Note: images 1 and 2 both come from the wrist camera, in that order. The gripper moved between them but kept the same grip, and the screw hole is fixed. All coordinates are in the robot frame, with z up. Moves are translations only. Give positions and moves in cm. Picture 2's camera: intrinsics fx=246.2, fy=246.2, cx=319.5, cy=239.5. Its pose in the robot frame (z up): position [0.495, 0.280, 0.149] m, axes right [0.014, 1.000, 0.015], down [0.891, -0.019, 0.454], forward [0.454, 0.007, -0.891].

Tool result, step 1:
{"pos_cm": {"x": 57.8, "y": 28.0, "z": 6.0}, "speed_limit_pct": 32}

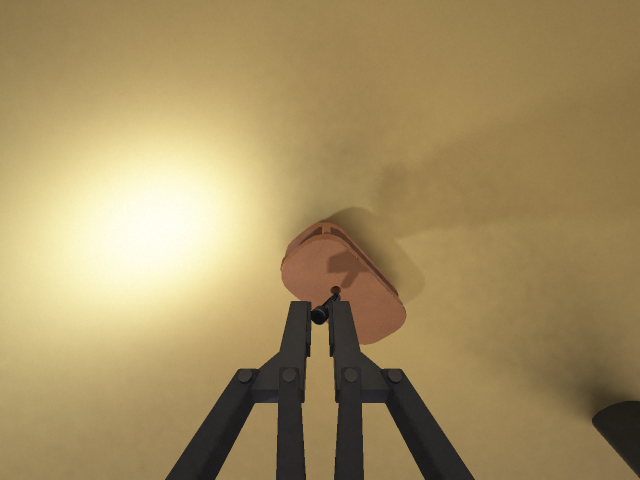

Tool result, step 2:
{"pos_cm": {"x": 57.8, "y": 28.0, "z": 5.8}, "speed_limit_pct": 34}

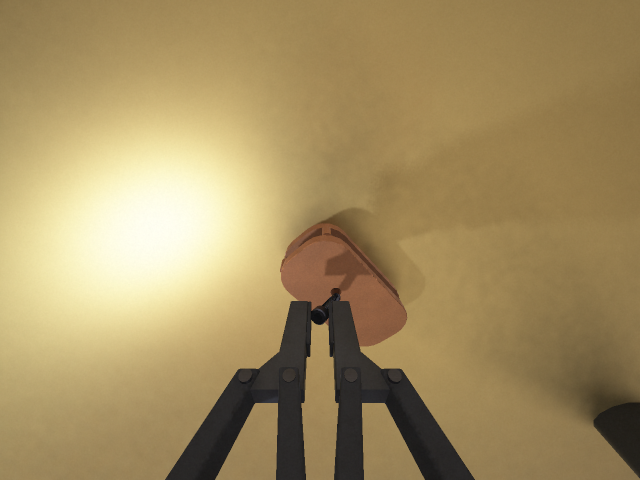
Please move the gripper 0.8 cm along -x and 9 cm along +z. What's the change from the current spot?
{"x": -0.8, "y": 0.0, "z": 9.0}
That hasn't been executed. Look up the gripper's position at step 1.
{"x": 57.8, "y": 28.0, "z": 6.0}
